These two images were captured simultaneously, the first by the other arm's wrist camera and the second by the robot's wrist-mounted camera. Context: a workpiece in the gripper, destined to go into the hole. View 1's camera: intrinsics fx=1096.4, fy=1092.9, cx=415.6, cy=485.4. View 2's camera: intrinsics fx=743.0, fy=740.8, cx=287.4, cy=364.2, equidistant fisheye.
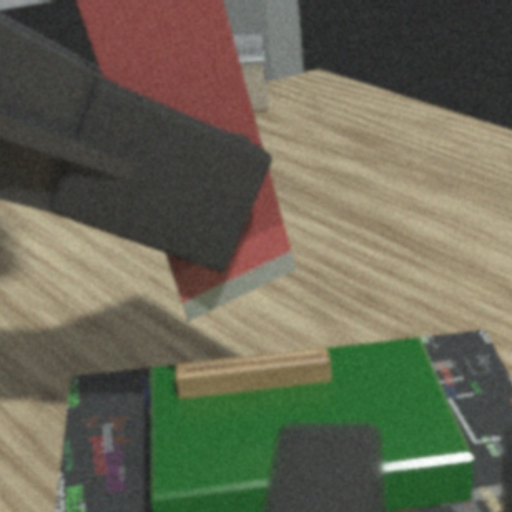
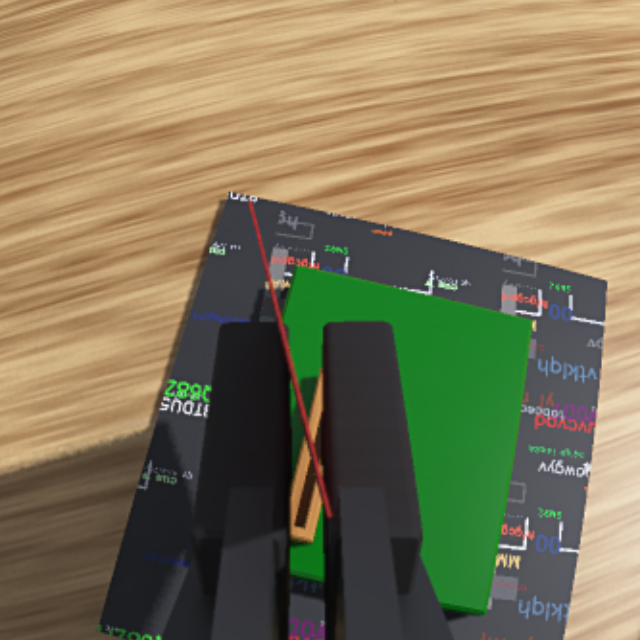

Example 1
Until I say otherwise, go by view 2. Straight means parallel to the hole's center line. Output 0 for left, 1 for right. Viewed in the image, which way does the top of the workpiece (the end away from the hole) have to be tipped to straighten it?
1

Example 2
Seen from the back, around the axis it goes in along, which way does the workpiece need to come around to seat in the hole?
Clockwise

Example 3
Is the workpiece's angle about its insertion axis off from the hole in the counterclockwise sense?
Yes.

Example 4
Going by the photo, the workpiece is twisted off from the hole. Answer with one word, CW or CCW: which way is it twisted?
CCW

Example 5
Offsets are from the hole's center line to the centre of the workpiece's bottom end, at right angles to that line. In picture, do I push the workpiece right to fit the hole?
Yes

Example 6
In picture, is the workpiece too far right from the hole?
No

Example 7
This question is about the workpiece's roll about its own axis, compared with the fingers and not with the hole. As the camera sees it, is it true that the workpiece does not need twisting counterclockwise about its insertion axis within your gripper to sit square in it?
Yes

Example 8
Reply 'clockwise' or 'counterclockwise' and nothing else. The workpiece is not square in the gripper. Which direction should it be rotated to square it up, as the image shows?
clockwise

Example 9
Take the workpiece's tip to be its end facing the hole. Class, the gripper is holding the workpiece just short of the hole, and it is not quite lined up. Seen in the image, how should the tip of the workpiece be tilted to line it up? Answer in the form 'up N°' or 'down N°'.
down 9°

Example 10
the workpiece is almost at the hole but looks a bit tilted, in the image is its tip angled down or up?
its tip is angled up.

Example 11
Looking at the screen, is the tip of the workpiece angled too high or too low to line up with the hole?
Too high
